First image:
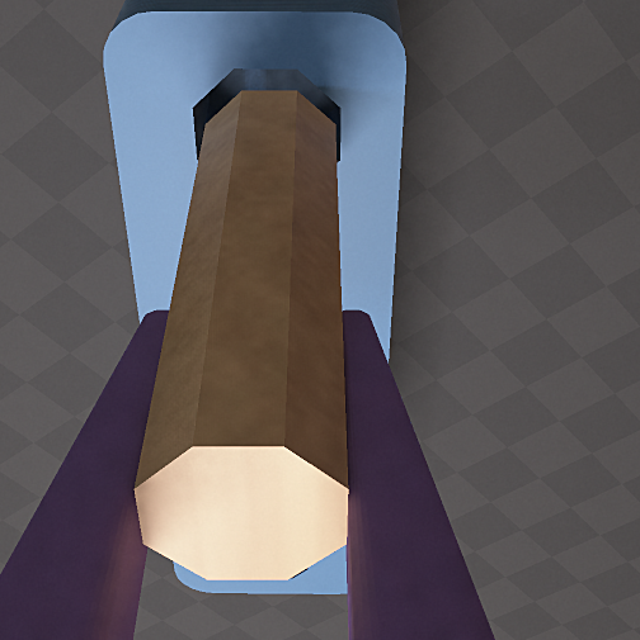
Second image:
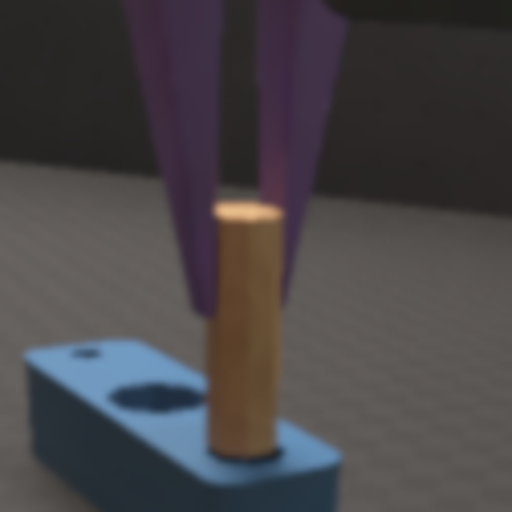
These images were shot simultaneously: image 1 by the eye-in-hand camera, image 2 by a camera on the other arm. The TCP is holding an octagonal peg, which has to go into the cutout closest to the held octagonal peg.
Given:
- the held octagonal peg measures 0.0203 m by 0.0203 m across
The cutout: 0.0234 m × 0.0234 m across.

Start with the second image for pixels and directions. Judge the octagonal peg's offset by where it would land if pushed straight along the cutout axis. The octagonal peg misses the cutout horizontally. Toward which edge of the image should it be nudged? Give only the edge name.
right

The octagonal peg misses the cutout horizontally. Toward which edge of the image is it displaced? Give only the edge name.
left
